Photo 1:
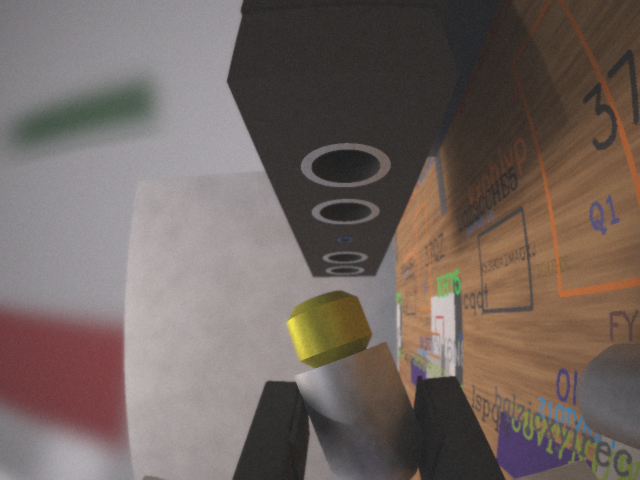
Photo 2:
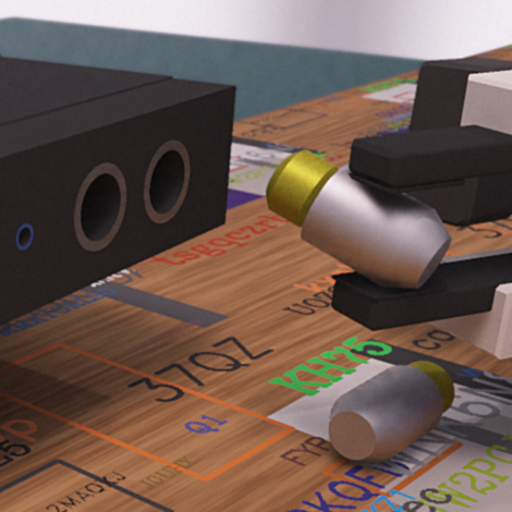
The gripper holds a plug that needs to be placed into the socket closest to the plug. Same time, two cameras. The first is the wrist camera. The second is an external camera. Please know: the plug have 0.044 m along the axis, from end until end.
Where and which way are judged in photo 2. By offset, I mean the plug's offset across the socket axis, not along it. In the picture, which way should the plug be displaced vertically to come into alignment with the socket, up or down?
Down
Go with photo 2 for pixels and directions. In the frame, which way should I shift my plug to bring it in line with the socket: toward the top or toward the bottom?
bottom
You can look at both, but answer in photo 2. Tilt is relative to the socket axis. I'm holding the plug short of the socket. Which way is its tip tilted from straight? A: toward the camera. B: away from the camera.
A
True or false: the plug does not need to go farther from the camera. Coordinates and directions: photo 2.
False
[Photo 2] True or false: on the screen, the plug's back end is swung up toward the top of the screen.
False
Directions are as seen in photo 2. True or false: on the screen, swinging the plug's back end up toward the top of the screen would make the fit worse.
False
